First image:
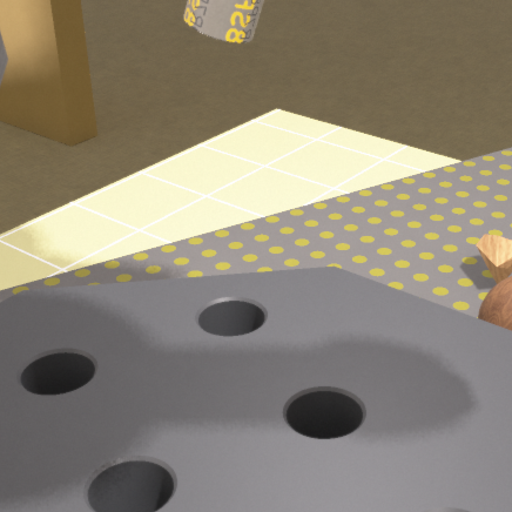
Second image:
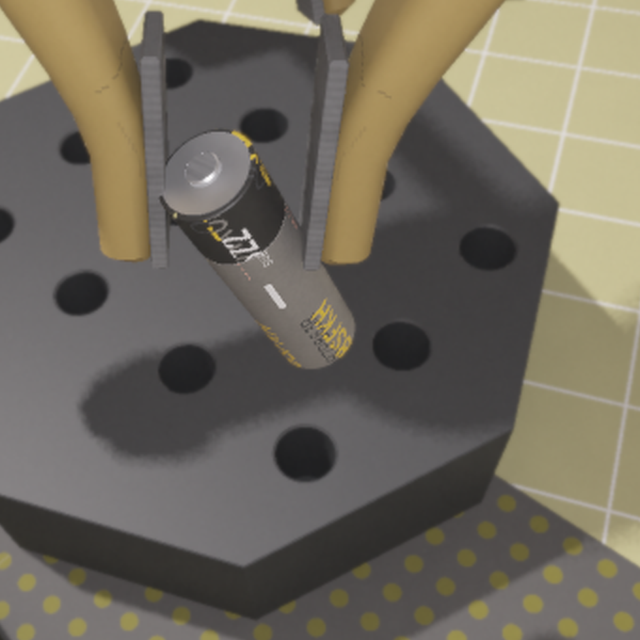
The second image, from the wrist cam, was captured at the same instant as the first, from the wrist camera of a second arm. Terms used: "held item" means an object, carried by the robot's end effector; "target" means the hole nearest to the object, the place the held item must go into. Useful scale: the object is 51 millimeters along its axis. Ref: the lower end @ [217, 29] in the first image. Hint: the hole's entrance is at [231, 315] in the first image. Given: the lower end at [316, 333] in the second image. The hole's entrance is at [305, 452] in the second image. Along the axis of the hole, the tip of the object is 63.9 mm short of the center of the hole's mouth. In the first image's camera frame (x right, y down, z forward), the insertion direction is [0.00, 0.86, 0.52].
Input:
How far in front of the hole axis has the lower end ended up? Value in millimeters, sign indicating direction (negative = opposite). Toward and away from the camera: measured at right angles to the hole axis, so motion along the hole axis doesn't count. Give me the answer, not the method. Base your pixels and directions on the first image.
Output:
-7.1
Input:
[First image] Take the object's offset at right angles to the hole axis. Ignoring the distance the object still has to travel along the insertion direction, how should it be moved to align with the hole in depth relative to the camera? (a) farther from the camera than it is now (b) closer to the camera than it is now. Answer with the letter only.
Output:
b
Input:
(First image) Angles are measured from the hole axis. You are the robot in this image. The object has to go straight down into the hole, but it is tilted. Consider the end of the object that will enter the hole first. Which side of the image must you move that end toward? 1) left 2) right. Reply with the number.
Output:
2
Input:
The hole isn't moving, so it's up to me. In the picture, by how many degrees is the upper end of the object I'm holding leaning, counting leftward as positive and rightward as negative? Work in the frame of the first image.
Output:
-18°
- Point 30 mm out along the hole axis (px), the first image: [224, 197]
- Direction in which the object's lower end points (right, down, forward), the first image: [-0.32, 0.81, 0.48]
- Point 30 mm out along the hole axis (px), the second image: [303, 393]
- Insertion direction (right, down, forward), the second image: [0.09, 0.47, 0.88]
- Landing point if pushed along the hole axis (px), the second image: [316, 476]
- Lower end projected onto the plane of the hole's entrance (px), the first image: [232, 299]
